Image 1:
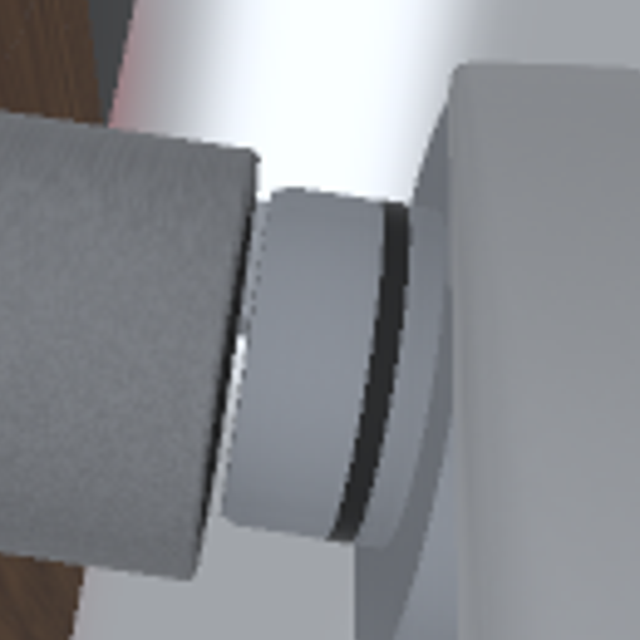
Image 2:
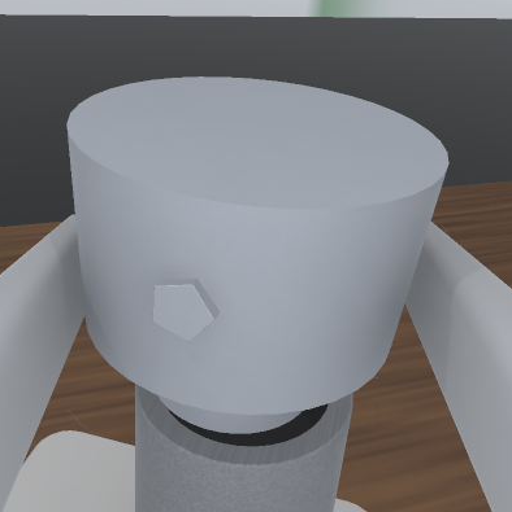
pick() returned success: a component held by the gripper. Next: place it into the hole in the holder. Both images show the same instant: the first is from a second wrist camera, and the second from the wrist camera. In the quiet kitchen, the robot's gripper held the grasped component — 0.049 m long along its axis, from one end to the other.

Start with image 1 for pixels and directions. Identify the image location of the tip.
[245, 353]

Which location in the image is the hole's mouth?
[227, 367]

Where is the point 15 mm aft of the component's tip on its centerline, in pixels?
[405, 378]

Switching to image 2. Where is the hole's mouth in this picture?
[244, 381]

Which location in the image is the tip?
[233, 374]

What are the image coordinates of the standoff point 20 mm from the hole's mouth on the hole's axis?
[253, 292]

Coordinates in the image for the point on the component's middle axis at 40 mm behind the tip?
[253, 179]

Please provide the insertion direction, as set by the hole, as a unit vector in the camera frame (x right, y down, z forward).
[-0.07, 0.90, 0.44]

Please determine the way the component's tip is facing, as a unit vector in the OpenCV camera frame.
[-0.09, 0.90, 0.43]

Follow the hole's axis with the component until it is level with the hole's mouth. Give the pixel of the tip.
[232, 381]

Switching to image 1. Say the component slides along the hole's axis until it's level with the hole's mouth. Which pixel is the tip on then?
[229, 351]

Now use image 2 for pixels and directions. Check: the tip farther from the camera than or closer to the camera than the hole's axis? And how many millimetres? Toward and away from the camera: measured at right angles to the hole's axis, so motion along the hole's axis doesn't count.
closer, 0.1 mm

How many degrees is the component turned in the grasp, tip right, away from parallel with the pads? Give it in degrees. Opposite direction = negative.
-5

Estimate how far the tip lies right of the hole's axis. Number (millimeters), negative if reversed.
-2.3

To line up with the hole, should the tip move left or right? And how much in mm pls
right, 2.3 mm

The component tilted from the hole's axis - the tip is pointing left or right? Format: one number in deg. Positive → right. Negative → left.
-1
